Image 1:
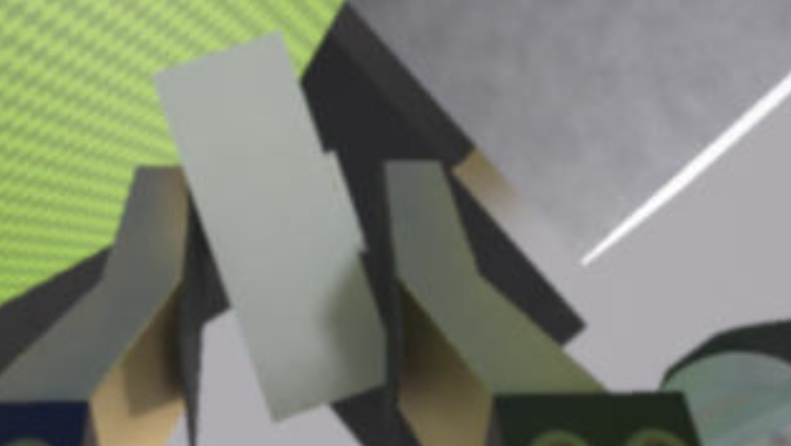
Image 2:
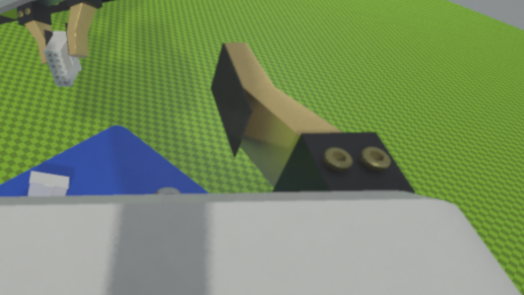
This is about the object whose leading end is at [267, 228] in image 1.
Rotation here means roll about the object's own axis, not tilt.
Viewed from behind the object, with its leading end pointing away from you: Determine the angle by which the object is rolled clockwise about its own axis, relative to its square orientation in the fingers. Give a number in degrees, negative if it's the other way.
-18
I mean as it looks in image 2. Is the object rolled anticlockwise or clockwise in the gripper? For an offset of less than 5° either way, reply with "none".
Clockwise
